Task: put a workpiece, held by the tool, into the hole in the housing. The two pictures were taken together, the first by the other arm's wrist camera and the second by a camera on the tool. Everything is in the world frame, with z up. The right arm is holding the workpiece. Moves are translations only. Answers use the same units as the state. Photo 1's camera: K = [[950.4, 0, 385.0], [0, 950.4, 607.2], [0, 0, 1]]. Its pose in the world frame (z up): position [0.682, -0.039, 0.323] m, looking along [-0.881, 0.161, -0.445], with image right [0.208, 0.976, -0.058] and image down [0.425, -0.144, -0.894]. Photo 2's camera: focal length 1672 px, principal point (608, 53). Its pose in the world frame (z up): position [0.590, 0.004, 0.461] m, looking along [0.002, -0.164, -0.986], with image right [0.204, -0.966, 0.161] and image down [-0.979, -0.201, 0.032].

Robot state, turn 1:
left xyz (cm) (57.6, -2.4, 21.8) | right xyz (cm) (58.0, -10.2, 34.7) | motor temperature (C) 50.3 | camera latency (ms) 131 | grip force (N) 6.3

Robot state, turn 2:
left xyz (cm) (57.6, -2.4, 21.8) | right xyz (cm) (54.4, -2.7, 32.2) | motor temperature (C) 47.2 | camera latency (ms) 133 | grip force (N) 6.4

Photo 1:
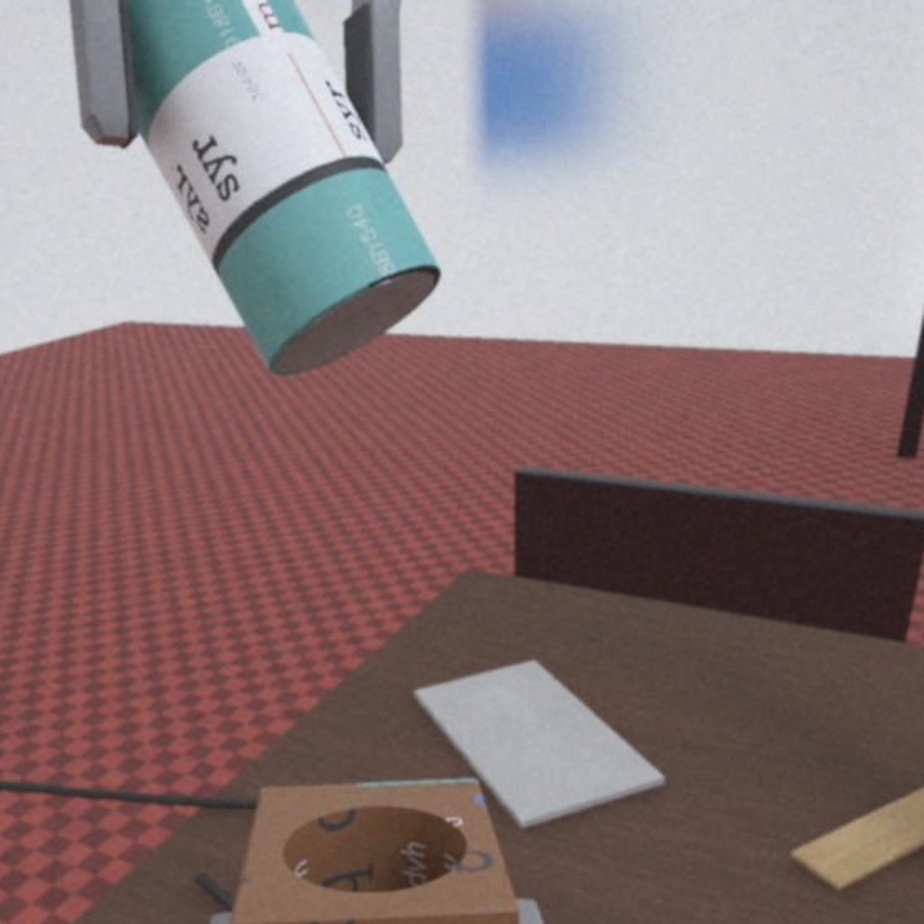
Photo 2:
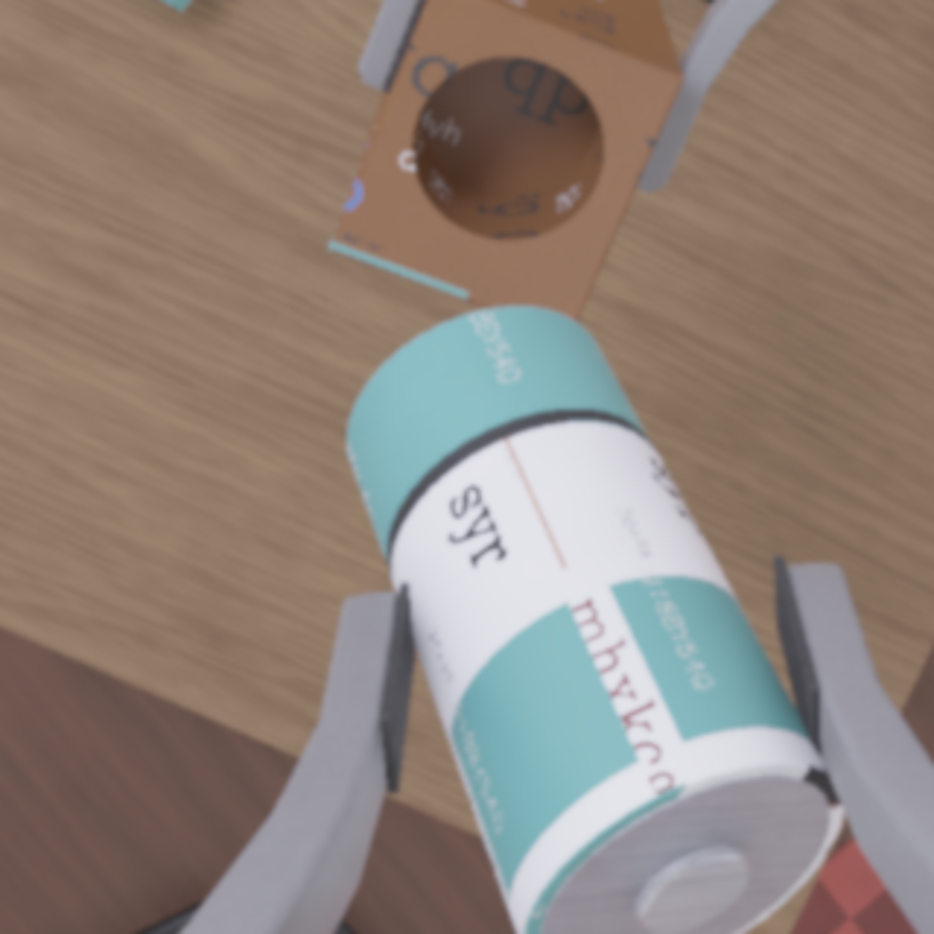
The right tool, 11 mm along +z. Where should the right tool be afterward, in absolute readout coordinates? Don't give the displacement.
(54.4, -2.7, 33.3)
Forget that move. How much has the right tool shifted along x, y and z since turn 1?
(-3.6, 7.5, -2.5)
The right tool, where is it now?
(54.4, -2.7, 32.2)
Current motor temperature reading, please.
47.2 C
